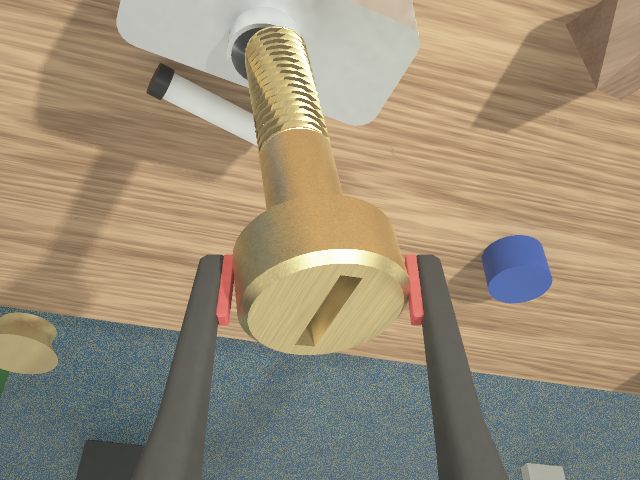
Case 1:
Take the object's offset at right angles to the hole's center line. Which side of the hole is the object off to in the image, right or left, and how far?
Right, 3 mm
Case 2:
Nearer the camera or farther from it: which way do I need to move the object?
Farther from it.
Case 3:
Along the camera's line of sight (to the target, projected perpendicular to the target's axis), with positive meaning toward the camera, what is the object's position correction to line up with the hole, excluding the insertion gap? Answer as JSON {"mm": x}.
{"mm": -5}
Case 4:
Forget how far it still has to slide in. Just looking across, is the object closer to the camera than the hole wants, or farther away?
closer
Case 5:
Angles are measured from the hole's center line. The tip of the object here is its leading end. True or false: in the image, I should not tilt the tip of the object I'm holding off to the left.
True
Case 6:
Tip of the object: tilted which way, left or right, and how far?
9° to the left
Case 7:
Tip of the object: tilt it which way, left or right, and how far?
9° to the right
